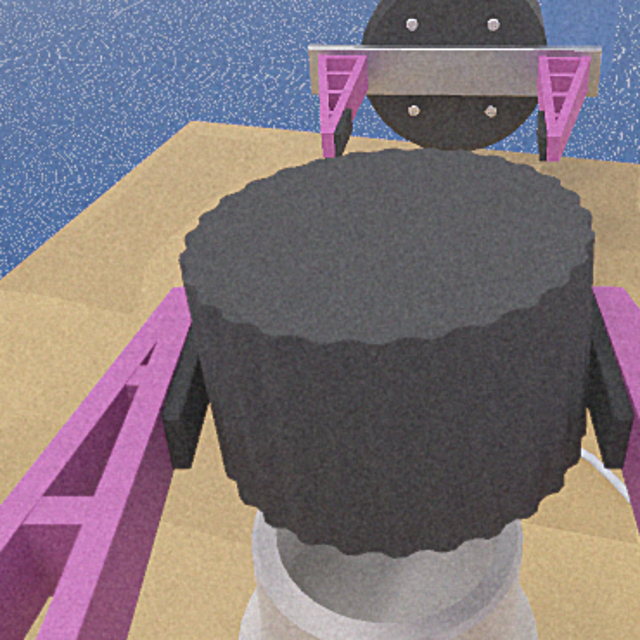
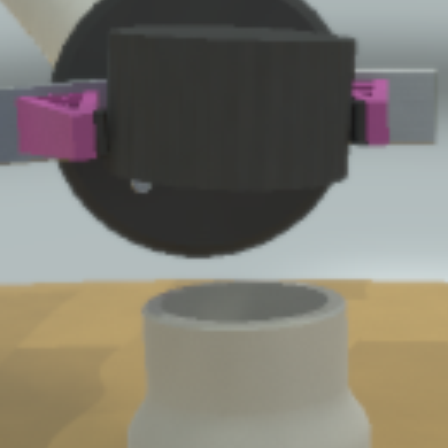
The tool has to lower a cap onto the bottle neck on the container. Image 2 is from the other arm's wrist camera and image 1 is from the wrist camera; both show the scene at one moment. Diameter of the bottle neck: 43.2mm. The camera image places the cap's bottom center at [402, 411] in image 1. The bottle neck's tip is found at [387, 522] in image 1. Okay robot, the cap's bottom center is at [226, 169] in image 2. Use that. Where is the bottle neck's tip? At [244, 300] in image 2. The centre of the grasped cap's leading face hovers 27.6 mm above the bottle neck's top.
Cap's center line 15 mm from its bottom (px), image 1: [394, 320]
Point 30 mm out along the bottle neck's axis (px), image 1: [386, 375]
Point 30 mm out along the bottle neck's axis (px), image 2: [239, 160]
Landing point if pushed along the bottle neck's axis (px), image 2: [231, 296]
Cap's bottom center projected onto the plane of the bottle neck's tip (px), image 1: [401, 546]
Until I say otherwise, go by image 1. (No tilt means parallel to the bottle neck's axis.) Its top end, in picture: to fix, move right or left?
right
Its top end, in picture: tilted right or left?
left
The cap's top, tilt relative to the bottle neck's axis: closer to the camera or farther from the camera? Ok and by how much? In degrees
2° farther
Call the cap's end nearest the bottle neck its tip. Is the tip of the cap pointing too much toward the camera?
Yes
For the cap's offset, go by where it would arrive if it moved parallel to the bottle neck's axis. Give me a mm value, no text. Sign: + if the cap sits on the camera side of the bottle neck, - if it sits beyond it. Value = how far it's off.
4.7
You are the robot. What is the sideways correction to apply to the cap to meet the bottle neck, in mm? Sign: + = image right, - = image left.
-2.2 mm
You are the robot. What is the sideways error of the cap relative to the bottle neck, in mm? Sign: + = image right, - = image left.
+2.2 mm
